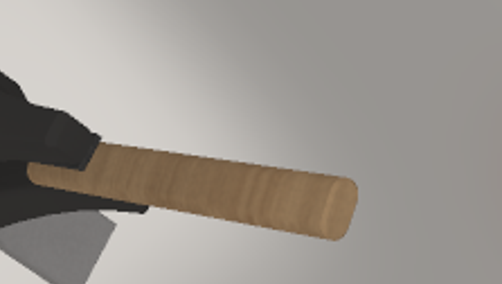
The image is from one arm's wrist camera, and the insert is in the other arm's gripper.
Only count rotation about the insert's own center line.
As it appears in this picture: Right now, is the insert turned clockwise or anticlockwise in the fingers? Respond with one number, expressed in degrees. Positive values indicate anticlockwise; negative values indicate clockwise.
+11
